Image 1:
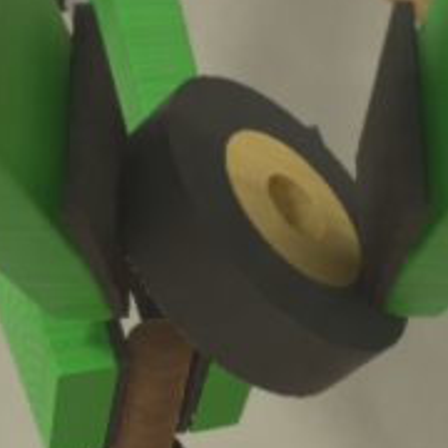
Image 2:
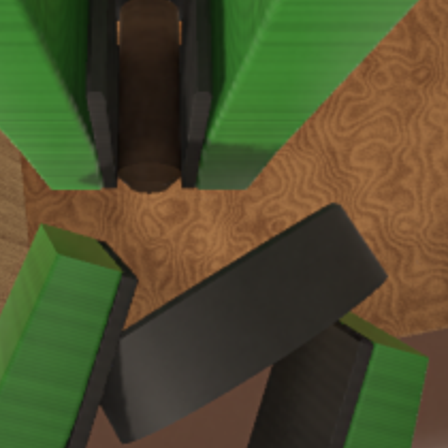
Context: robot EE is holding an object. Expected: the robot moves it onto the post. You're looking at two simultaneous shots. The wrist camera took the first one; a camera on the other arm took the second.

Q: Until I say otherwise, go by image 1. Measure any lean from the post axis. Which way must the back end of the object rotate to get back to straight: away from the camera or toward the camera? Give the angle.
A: Toward the camera, 7°
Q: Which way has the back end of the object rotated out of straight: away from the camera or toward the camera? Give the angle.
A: Away from the camera, 7°
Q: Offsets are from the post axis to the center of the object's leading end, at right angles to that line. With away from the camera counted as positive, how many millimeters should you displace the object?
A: -3.9 mm
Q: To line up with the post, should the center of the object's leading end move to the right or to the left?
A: Left
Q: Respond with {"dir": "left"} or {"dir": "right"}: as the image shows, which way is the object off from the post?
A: {"dir": "right"}
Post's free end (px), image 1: (161, 335)
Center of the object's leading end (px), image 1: (233, 257)
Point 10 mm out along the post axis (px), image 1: (170, 286)
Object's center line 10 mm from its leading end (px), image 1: (285, 215)
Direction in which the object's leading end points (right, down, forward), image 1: [-0.68, 0.56, 0.47]
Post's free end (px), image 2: (149, 187)
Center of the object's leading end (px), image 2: (208, 280)
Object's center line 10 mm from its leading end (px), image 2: (246, 343)
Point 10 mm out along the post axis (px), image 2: (149, 253)
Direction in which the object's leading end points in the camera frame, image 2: [-0.52, -0.83, 0.23]
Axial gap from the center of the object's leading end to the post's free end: 14.0 mm
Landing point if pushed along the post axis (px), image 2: (205, 186)
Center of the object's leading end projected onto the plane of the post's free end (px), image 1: (216, 325)
